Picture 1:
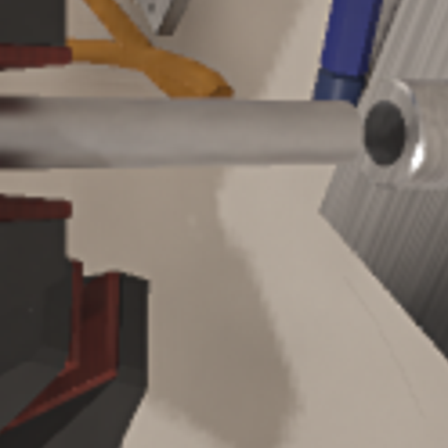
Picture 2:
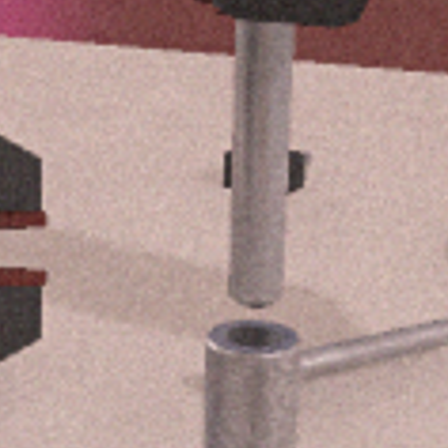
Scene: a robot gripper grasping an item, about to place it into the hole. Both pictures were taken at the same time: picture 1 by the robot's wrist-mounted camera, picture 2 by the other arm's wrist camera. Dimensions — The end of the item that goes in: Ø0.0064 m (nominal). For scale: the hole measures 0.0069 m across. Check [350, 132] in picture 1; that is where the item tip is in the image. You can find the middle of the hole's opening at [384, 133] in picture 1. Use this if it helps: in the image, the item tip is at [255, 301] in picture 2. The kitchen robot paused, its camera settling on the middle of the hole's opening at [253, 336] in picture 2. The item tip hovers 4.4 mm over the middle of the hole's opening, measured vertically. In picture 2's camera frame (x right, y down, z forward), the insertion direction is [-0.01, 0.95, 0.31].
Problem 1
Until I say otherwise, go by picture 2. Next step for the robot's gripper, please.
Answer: It's lined up and straight, so guide it straight in.
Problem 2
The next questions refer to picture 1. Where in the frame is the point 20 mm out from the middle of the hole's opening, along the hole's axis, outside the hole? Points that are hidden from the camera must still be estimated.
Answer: [216, 133]
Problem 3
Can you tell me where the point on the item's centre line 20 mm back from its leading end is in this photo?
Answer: [176, 132]
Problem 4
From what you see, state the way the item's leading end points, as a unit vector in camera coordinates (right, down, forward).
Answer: [0.85, 0.00, 0.52]
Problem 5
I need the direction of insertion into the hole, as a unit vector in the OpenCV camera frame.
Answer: [0.85, 0.00, 0.52]
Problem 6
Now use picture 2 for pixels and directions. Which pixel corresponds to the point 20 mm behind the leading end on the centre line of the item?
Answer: [261, 134]
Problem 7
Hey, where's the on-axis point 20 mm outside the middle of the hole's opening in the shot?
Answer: [259, 172]
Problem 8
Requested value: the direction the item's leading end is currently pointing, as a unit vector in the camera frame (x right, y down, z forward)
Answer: [-0.01, 0.95, 0.31]
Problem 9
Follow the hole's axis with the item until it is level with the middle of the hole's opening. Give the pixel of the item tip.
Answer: [254, 336]
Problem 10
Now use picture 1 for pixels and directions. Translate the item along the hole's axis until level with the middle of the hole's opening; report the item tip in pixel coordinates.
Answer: [384, 132]
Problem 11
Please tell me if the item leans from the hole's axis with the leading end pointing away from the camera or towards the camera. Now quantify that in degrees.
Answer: 0 deg
